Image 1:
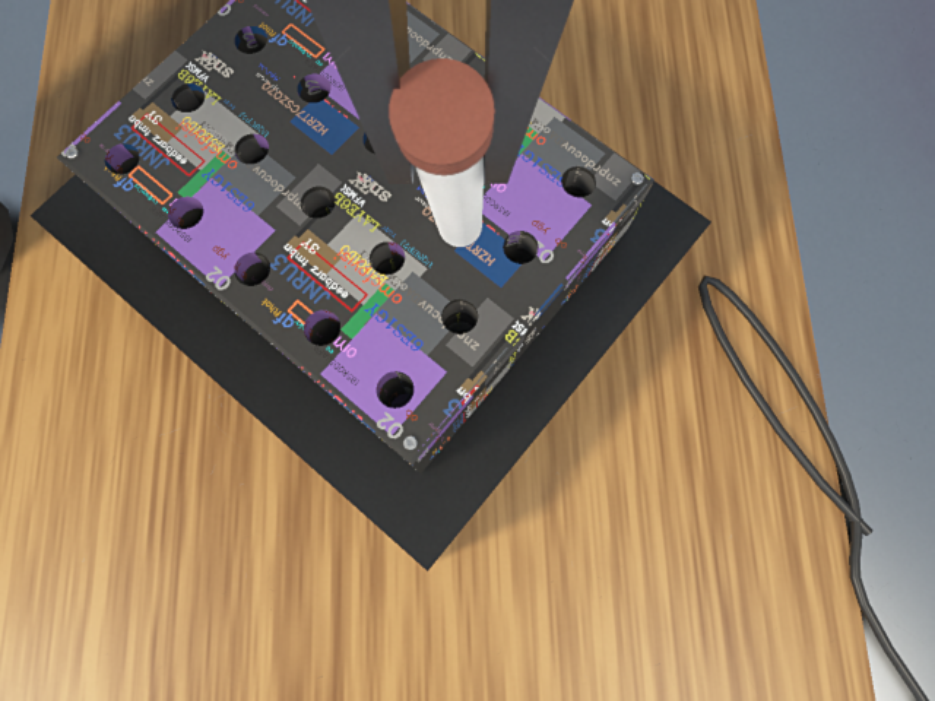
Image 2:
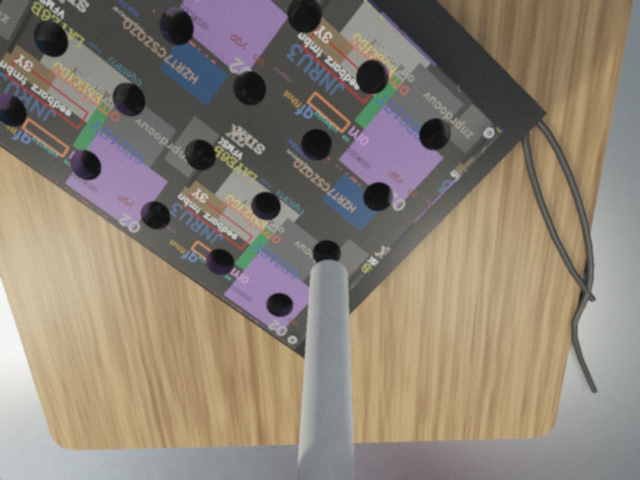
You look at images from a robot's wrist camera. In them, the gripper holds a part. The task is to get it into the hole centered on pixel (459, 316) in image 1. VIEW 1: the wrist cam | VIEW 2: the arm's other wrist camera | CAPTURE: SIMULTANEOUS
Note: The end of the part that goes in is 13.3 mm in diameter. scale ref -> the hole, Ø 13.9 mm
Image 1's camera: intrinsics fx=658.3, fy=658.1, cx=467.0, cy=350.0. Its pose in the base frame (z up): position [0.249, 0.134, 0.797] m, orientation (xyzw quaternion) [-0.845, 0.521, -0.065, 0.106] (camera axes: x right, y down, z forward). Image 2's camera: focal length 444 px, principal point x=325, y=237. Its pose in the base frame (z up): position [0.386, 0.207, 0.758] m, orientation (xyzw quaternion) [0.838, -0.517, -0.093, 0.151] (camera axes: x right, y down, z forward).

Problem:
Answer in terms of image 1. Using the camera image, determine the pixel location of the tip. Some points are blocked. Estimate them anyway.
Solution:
x=460, y=225
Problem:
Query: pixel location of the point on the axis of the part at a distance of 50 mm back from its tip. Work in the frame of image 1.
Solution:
x=454, y=188
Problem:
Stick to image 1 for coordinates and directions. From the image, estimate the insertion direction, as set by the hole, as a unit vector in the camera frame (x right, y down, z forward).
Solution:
[0.00, 0.25, 0.97]
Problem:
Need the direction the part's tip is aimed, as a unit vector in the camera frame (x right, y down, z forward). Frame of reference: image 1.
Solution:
[0.02, -0.02, 1.00]
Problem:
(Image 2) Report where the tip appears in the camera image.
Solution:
x=329, y=272
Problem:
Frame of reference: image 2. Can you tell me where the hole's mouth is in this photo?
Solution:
x=326, y=253
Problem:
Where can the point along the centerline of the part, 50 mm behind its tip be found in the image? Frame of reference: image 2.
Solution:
x=327, y=392
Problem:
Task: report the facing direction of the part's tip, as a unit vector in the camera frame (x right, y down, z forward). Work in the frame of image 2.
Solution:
[0.02, -0.59, 0.81]
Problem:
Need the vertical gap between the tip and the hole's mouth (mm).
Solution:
51 mm
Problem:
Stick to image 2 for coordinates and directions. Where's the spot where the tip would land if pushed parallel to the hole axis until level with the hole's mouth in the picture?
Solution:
x=328, y=227
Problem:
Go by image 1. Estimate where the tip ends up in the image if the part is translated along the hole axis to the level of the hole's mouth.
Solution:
x=461, y=282
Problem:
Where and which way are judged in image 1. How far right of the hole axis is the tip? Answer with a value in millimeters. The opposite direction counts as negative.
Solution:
+1
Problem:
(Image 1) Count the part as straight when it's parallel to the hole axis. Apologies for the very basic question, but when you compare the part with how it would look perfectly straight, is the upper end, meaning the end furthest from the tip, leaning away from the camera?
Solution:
No
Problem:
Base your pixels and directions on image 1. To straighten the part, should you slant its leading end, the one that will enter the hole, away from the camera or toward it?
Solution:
toward
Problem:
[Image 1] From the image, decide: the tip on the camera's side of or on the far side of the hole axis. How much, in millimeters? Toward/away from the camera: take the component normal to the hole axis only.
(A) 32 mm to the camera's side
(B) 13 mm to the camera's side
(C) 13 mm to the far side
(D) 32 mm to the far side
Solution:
C
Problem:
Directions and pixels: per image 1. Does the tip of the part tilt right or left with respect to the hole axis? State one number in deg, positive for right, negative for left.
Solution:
+1
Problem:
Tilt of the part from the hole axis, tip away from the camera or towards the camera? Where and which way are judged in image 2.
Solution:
Towards
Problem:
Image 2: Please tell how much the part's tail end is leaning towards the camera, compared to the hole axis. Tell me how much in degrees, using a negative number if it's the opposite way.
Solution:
-15
